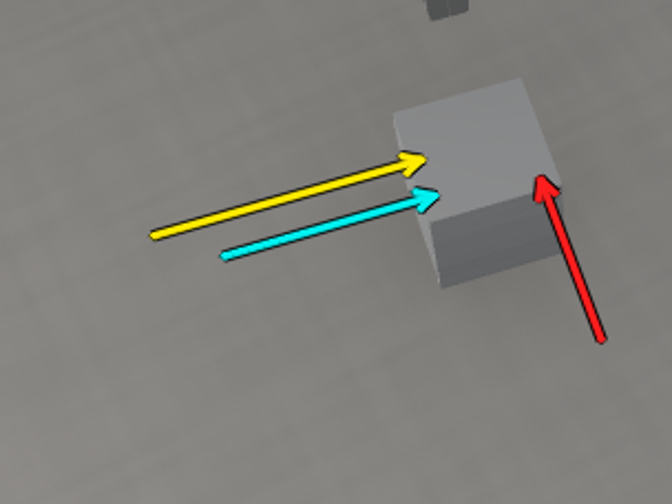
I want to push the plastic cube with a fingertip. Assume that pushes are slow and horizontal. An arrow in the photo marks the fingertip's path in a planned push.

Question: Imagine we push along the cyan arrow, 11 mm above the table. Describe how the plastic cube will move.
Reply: It slides along with almost no turn.
